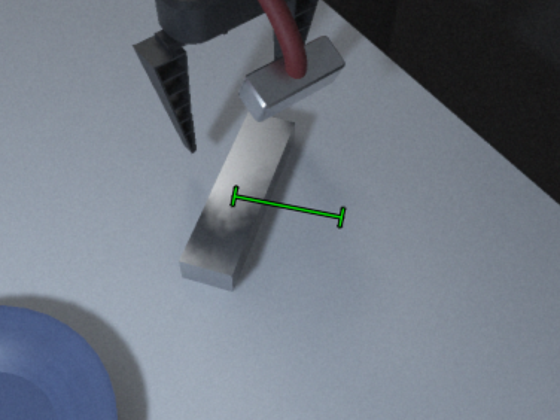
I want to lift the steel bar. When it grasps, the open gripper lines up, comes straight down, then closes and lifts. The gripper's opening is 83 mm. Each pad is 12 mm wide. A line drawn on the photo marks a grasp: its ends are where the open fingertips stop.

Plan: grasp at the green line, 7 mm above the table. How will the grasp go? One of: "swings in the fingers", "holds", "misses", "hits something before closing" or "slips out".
hits something before closing
